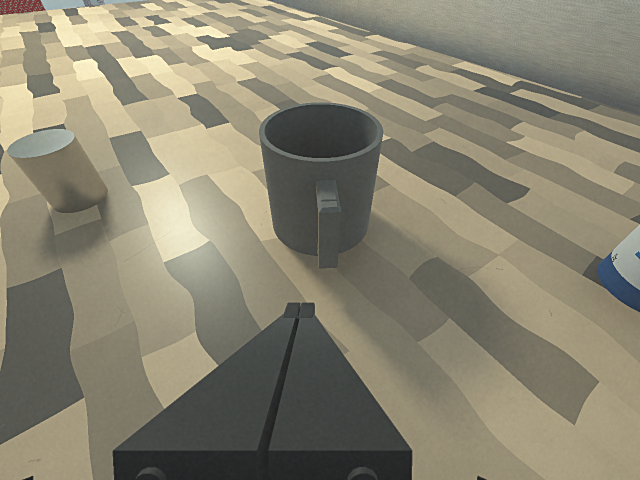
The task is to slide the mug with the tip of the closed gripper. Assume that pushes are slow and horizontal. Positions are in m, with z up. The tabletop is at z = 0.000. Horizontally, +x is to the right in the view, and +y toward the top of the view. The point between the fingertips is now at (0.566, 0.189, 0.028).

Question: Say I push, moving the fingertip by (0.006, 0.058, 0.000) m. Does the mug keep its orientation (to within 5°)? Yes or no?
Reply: Yes
